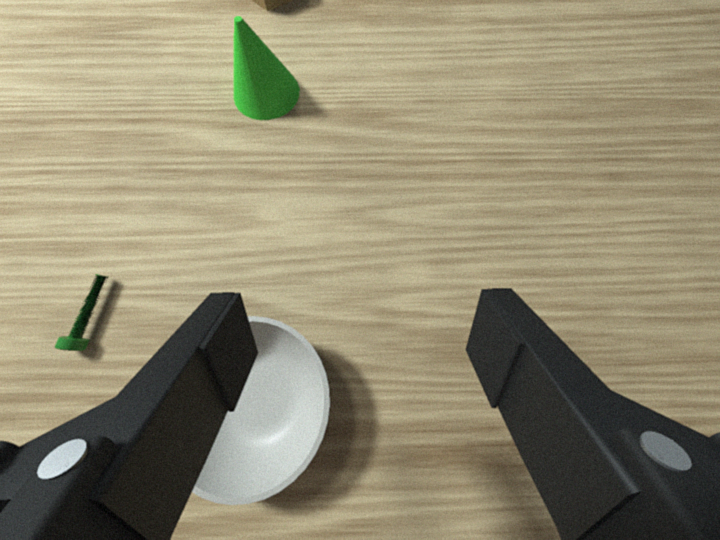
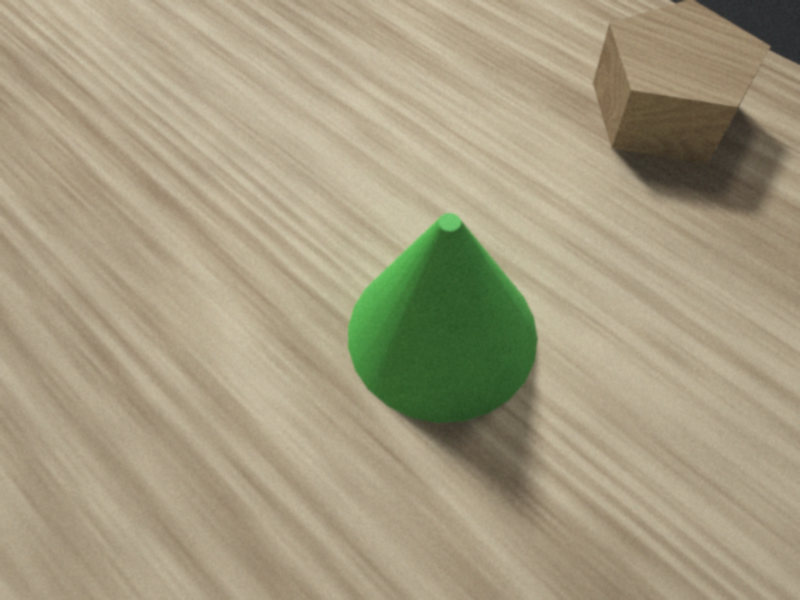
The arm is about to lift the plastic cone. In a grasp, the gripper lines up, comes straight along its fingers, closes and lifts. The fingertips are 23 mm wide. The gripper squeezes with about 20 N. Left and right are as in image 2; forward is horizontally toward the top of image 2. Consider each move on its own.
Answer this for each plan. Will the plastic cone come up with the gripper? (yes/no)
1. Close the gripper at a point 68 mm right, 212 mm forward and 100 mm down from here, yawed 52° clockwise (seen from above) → no
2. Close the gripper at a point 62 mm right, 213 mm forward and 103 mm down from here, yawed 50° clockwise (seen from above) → no
